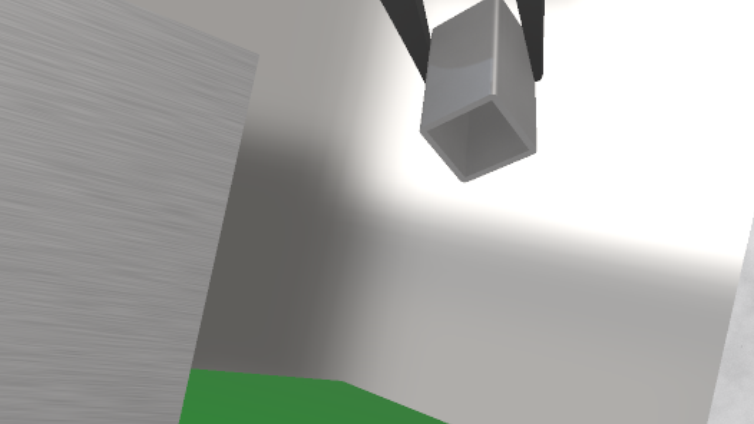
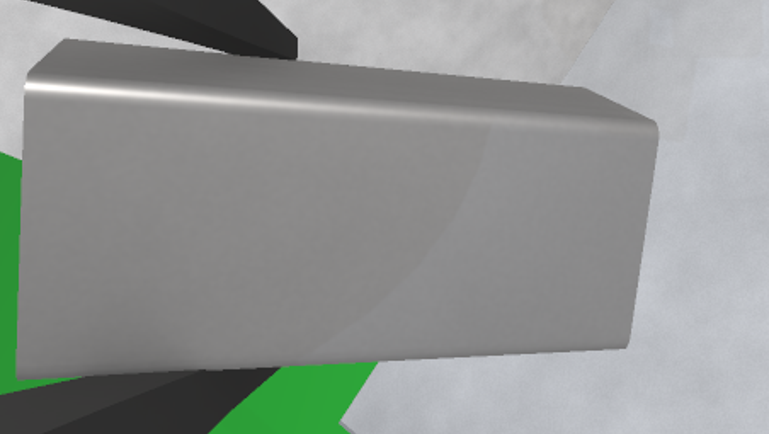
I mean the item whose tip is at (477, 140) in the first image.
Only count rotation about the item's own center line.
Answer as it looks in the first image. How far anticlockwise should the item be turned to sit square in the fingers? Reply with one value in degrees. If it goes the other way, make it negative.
-15
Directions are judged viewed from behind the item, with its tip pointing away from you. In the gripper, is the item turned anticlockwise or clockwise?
Clockwise
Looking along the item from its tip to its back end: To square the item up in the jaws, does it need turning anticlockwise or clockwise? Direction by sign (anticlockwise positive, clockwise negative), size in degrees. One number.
-15
